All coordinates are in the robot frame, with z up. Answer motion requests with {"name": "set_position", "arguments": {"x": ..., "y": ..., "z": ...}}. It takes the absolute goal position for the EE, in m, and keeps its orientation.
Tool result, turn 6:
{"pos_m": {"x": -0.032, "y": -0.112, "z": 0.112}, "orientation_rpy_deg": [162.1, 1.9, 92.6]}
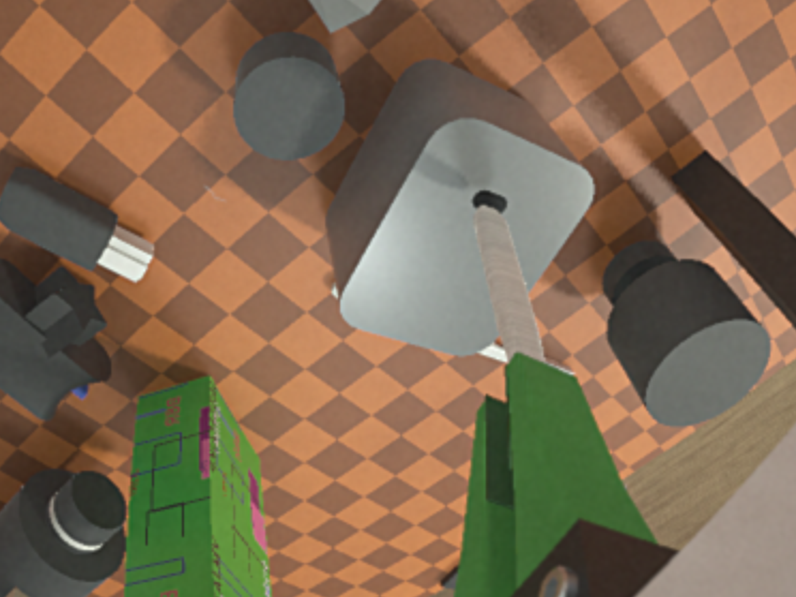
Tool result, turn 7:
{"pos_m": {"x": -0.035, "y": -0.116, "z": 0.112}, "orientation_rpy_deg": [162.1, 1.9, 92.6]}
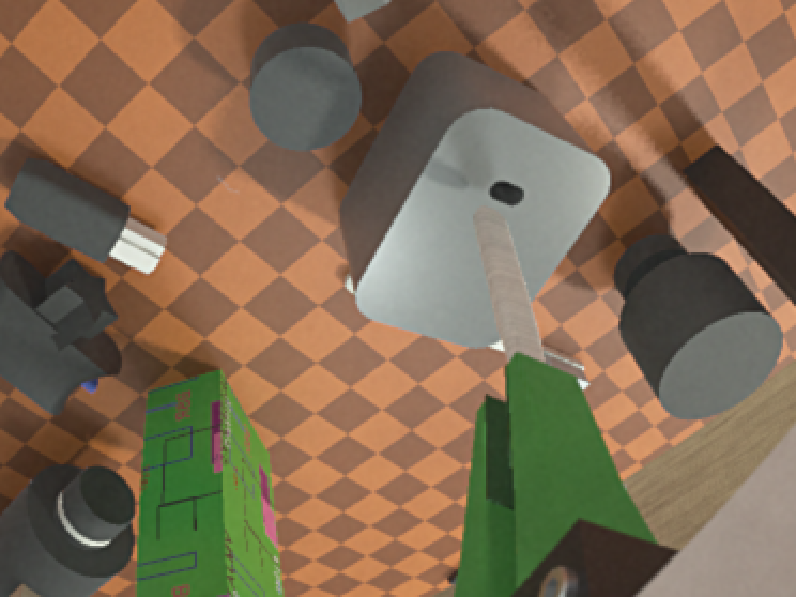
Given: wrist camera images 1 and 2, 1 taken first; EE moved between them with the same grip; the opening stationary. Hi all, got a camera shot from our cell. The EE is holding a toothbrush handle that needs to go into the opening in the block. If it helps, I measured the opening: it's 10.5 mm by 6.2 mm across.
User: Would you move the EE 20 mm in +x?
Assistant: {"name": "set_position", "arguments": {"x": -0.015, "y": -0.116, "z": 0.112}}
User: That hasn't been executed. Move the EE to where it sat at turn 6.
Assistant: {"name": "set_position", "arguments": {"x": -0.032, "y": -0.112, "z": 0.112}}
